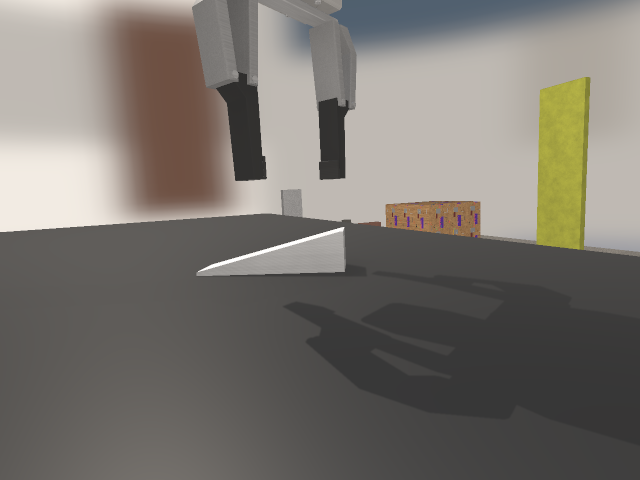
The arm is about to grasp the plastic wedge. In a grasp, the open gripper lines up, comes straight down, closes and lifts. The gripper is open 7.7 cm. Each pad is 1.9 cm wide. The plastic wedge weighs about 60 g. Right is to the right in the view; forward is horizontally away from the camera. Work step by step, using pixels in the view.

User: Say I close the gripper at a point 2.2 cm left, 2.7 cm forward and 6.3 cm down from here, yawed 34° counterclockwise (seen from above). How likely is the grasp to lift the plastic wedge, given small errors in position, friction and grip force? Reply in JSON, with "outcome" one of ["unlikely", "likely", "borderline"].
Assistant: Open fingertips: [266, 268] and [284, 251]
Their height above the table: 0.9 cm
Way in: clear.
The fingers overlap it by 1.2 cm from their tips.
Width at the pads: 3.1 cm
Once gripped, the pads press on it head-on.
Weight: about 60 g
Center of mass: [292, 256], 1.4 cm horizontally from the middle of where it's gripped
The pads can hold that.
Answer: {"outcome": "likely"}
